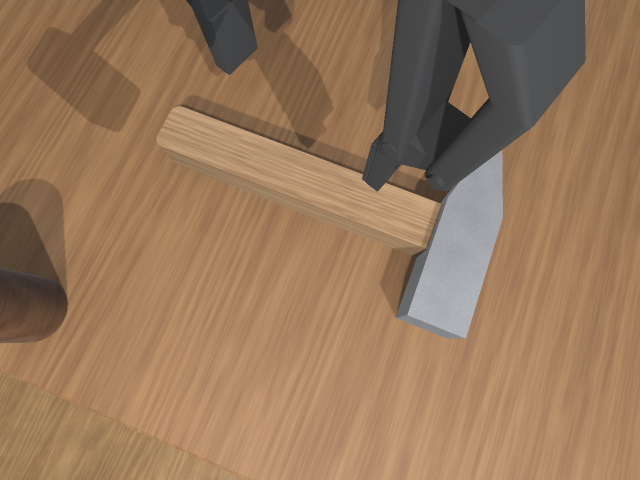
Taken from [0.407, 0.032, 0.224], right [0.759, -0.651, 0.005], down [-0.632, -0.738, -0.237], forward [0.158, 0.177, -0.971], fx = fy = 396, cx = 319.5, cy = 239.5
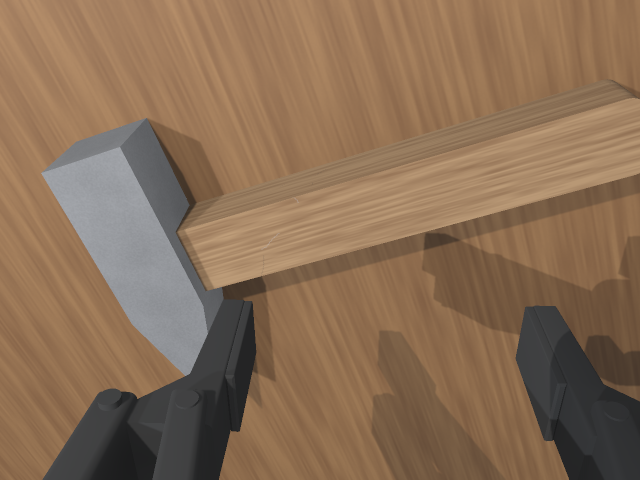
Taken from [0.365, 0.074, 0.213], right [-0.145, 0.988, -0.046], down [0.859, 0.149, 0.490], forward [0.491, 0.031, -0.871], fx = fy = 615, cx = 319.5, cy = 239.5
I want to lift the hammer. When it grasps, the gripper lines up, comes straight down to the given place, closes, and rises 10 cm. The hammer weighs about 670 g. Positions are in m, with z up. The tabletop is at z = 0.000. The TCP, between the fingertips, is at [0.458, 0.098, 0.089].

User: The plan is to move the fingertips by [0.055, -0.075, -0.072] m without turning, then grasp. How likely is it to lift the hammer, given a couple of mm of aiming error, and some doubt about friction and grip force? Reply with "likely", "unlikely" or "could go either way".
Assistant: likely

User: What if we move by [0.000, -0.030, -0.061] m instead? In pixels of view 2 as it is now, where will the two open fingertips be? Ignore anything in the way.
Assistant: [192, 203] and [389, 206]

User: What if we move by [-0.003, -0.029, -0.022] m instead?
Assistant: [164, 254] and [401, 258]

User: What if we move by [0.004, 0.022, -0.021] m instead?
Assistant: [341, 305] and [576, 309]

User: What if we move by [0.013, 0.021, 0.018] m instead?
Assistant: [328, 426] and [609, 434]

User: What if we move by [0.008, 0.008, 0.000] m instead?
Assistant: [283, 354] and [541, 361]

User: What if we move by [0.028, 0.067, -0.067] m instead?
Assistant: [450, 302] and [630, 306]
